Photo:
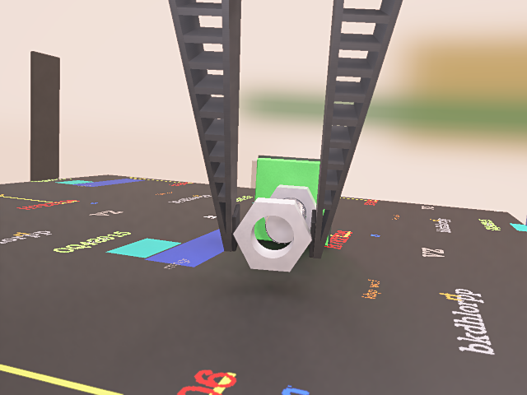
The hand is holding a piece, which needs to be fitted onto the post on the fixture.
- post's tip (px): (282, 226)
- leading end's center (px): (274, 230)
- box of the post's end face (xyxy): [266, 209, 299, 242]
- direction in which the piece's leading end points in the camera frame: [0.08, -0.11, 0.99]
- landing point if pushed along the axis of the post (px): (277, 225)
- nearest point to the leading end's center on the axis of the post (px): (280, 231)

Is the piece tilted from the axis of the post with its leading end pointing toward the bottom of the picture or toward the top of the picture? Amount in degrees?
0°

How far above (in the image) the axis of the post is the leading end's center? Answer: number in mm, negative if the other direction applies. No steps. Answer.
+0.4

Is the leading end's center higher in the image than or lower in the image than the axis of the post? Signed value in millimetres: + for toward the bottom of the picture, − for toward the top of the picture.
-0.4

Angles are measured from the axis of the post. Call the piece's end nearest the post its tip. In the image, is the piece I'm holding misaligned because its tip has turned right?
No

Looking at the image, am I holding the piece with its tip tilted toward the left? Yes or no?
Yes

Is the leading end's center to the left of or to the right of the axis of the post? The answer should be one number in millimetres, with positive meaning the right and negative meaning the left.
-2.8

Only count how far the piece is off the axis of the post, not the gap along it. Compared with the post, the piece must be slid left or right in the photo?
Right
